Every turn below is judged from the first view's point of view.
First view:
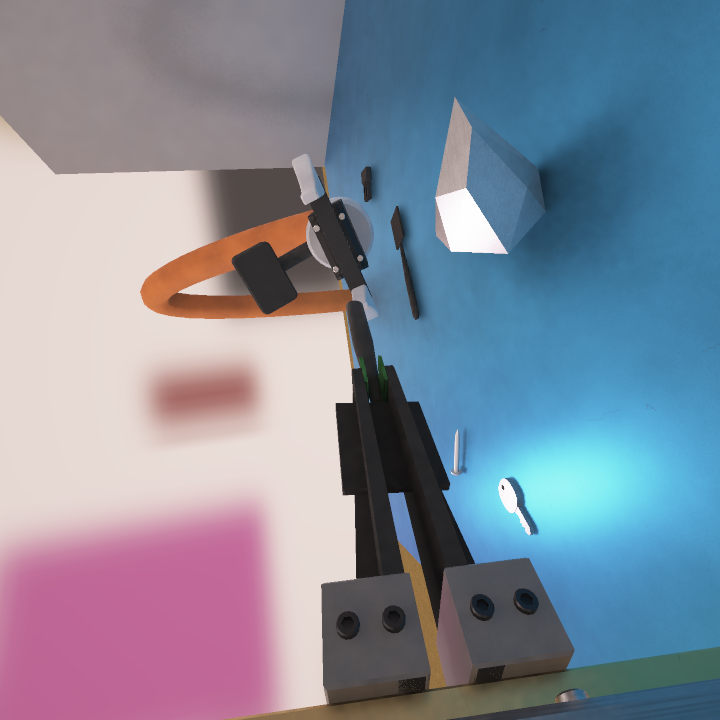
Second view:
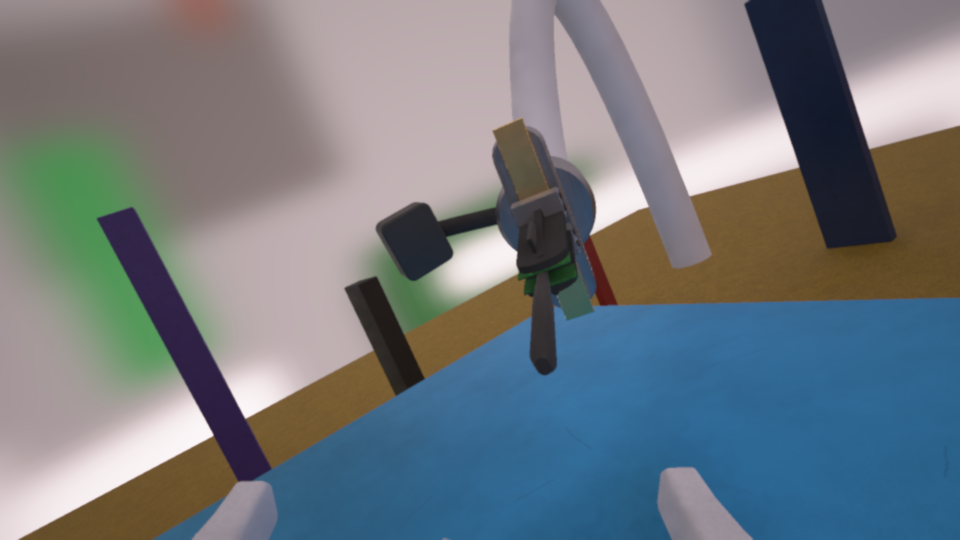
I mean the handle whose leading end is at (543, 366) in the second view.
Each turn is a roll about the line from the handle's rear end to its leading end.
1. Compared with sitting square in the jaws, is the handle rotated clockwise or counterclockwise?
clockwise
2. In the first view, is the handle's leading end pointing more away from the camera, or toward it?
away
